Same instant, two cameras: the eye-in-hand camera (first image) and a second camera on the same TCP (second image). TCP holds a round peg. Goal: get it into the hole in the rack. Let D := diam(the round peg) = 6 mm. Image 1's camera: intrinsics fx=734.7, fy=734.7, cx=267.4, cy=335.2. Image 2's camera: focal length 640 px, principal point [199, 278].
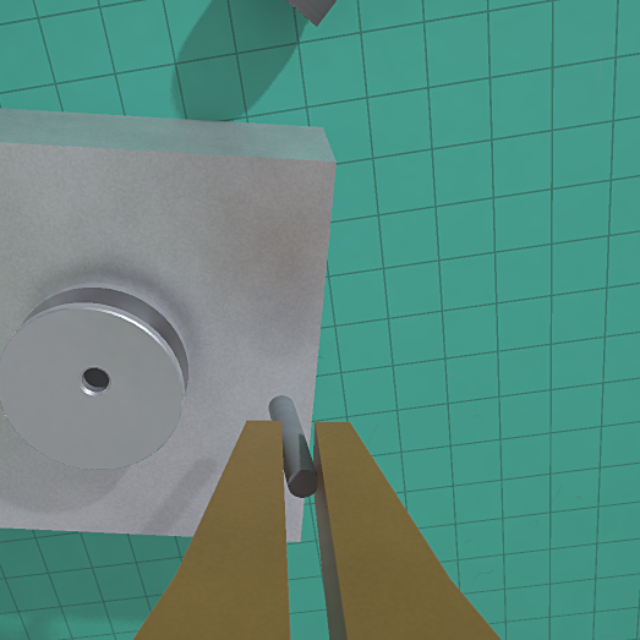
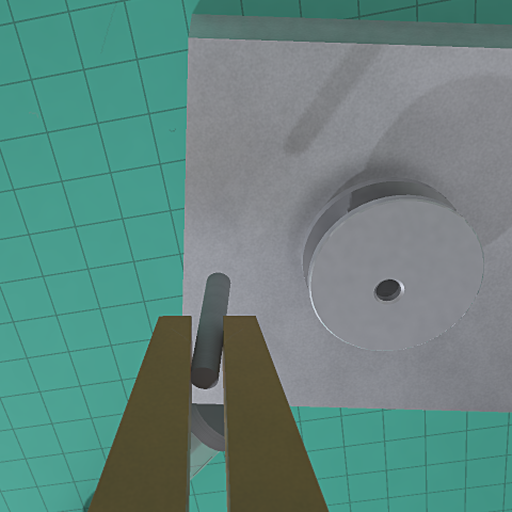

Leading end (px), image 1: [281, 407]
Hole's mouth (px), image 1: [94, 381]
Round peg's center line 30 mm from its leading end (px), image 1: [300, 472]
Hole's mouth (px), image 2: [389, 291]
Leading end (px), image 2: [218, 282]
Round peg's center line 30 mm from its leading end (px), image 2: [206, 364]
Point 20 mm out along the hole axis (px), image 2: [411, 335]
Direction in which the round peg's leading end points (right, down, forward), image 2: [0.11, -0.56, 0.82]
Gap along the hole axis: 2.8 mm
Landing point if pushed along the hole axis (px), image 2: [218, 277]
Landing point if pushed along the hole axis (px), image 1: [281, 401]
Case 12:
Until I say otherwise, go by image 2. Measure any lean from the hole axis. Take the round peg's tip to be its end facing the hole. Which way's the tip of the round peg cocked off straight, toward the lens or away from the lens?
Toward
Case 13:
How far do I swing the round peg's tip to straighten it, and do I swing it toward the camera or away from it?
4°, away from the camera
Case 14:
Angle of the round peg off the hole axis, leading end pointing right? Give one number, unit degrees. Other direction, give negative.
8
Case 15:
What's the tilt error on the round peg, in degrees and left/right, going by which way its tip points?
8° right
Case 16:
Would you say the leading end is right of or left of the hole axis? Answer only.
Left
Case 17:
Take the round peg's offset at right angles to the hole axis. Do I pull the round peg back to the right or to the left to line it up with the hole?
right
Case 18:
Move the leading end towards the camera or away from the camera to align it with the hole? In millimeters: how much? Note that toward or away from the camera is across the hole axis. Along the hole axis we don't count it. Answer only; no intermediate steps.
Away, 17.2 mm
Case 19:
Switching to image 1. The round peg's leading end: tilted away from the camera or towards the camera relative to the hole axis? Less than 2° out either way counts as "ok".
Away
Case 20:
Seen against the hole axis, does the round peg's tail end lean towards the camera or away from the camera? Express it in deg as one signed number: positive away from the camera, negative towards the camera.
-7
